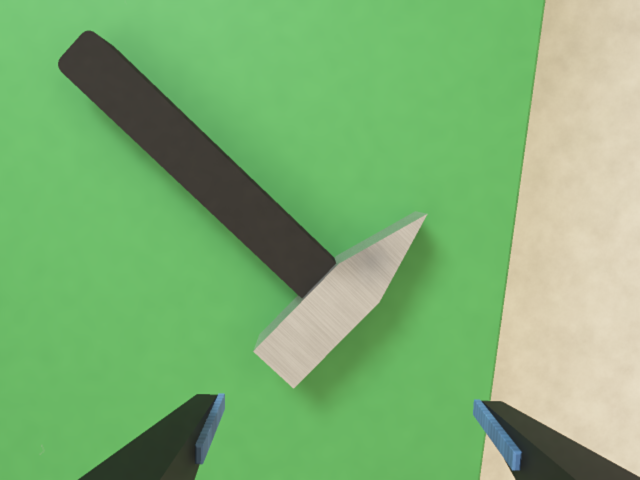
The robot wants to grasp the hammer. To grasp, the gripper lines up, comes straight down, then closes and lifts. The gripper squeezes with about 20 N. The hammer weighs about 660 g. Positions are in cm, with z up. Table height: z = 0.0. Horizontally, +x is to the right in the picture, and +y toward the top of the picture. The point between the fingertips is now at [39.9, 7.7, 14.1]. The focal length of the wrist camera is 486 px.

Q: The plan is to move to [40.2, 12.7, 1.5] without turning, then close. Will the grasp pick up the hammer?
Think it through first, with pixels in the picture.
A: Open fingertips: [270, 209] and [403, 213]
Their height above the table: 1.5 cm
Way in: a finger hits the hammer at [417, 219].
Answer: No

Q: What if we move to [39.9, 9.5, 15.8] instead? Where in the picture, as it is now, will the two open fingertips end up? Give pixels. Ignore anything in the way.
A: [212, 362] and [496, 369]

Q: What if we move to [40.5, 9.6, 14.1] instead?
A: [243, 338] and [493, 345]

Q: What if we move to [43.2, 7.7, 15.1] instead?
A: [342, 414] and [604, 420]

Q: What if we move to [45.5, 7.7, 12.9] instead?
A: [408, 382] and [632, 387]

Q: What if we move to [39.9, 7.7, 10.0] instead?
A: [245, 352] and [436, 357]

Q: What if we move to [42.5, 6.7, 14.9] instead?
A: [313, 447] and [570, 453]

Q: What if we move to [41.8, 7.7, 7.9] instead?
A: [296, 335] and [467, 339]
